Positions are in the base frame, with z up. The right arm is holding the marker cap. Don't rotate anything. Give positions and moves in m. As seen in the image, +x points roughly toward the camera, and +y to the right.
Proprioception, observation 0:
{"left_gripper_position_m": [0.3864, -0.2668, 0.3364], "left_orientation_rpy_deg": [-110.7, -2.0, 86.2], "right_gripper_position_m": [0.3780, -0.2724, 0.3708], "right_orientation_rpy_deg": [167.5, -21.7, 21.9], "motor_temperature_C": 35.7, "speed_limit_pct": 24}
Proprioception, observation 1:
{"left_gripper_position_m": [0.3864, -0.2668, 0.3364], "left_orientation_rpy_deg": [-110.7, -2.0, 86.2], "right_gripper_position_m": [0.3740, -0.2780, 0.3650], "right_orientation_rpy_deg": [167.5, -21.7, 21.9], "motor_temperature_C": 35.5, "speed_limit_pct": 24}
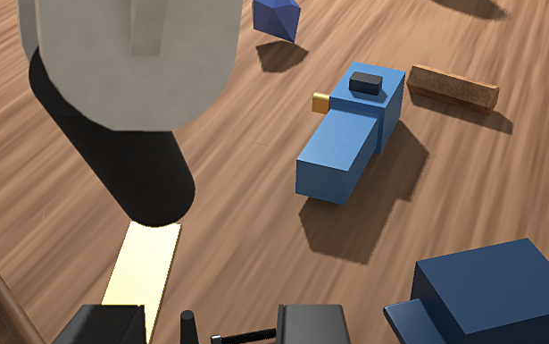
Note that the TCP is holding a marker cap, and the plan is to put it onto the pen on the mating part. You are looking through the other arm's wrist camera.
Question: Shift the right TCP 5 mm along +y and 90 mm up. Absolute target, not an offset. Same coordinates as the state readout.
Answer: [0.3740, -0.2730, 0.4550]
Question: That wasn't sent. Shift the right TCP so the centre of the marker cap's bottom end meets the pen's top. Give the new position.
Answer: [0.3753, -0.2748, 0.3387]
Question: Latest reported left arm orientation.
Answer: [-110.7, -2.0, 86.2]
